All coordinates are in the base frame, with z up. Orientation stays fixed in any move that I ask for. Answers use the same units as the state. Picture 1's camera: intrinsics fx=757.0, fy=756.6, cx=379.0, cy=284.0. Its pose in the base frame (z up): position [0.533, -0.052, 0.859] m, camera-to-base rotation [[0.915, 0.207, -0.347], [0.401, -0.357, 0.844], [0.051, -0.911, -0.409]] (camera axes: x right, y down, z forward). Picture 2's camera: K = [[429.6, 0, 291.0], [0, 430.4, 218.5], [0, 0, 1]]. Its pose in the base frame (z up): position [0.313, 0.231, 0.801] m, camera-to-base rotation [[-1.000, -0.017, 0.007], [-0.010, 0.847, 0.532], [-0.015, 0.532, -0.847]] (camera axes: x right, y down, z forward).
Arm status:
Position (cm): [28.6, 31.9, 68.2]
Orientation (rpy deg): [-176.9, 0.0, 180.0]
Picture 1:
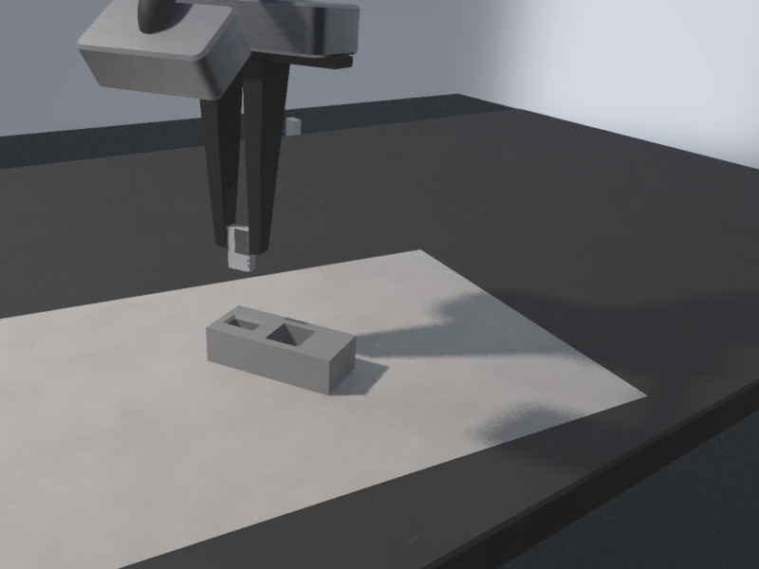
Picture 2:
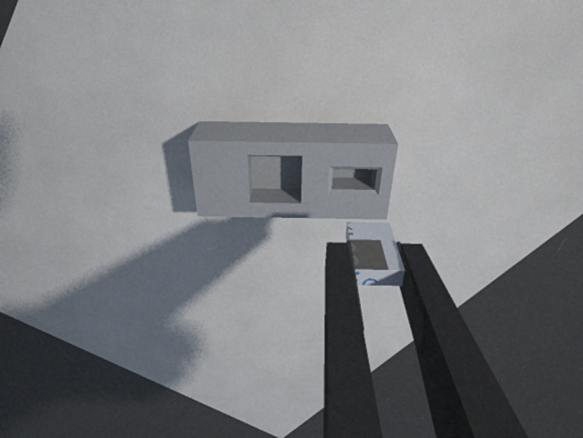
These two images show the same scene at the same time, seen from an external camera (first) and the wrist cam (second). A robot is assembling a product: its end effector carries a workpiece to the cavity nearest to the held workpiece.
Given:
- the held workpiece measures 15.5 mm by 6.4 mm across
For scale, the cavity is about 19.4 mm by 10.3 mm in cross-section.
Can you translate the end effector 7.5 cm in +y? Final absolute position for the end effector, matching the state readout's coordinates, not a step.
[28.6, 39.4, 68.2]
